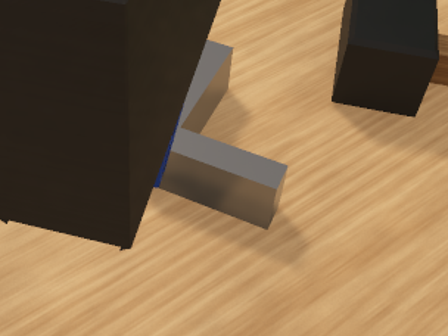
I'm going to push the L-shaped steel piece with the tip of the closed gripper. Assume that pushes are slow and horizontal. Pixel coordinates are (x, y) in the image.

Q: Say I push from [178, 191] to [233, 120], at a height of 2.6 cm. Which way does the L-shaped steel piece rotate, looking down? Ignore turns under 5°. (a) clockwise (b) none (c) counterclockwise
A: c
